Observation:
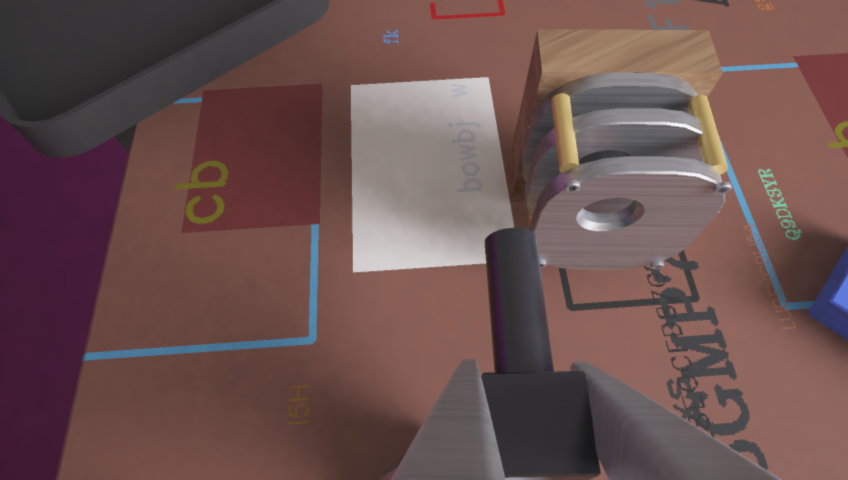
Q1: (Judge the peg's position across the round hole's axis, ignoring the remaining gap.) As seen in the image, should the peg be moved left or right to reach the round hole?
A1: Right
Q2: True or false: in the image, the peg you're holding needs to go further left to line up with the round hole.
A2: False
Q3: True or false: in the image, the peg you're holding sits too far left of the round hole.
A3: True
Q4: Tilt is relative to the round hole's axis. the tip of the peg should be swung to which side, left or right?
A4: right
